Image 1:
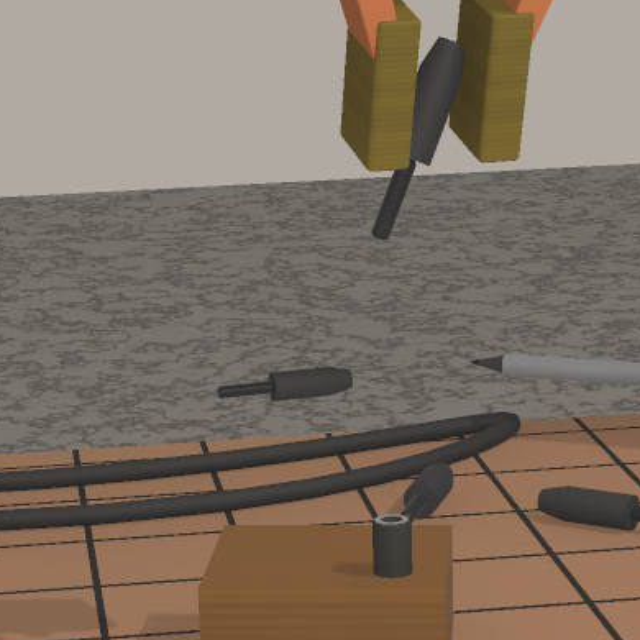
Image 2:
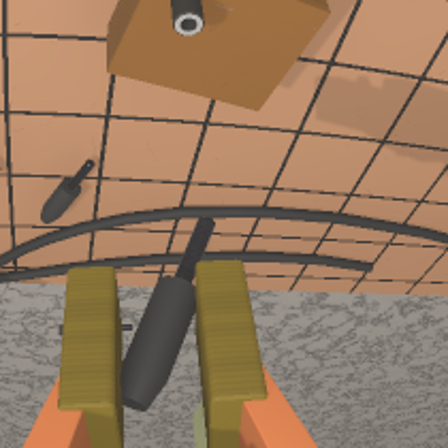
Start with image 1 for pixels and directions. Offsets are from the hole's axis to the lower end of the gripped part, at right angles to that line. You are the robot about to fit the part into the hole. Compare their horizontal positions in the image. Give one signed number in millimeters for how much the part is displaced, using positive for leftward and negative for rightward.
+1 mm
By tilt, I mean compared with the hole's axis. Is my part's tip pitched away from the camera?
No.
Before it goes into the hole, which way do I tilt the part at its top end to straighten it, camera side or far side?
Camera side
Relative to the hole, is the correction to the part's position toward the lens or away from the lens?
Toward the lens
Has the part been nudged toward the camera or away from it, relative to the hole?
Away from it
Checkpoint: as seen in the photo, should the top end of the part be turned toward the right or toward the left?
left
